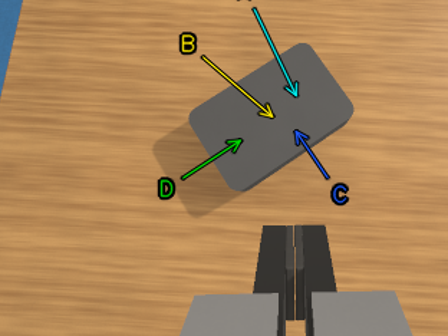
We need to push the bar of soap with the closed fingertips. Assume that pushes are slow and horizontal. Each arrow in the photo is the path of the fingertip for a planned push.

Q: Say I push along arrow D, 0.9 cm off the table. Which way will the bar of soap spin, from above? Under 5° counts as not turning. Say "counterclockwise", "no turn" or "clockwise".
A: no turn
